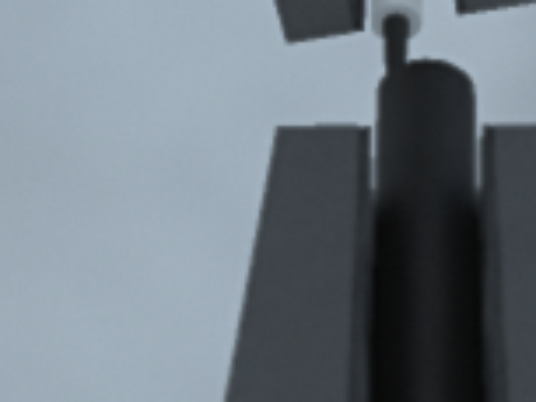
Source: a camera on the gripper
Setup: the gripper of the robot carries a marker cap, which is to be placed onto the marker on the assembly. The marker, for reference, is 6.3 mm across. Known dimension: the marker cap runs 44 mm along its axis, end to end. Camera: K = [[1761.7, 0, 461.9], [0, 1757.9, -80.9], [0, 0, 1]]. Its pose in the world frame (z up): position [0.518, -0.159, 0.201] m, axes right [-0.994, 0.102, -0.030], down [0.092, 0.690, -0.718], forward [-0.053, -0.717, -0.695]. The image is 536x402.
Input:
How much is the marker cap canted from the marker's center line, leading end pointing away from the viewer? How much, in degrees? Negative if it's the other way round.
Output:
0.0

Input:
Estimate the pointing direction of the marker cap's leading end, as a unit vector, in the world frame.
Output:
[-0.08, -0.99, -0.09]

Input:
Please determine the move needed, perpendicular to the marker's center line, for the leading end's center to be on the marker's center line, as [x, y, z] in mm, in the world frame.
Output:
[3.2, -0.3, 0.0]

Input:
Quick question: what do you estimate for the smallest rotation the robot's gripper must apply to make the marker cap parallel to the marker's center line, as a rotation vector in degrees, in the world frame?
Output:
[0, 0, 0]

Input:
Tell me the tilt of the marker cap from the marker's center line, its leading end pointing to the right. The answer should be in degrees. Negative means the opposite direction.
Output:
0.0

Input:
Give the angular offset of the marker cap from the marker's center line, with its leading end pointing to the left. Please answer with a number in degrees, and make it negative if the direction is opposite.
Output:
0.0

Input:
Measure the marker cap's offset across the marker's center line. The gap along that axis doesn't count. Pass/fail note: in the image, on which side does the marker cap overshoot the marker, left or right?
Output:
Right

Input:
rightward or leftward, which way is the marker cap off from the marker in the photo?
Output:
rightward
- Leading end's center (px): (426,92)
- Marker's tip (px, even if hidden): (395,92)
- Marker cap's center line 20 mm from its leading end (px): (426,238)
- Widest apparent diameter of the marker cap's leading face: 99 px
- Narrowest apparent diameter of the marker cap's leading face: 70 px
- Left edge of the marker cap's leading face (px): (376,92)
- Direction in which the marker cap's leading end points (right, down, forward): [-0.02, -0.63, 0.78]
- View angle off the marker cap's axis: 44.6 degrees

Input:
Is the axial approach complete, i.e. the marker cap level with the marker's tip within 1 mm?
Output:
Yes
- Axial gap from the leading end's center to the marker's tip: 0.2 mm
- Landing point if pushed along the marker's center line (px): (426,91)
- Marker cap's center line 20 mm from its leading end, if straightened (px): (426,238)
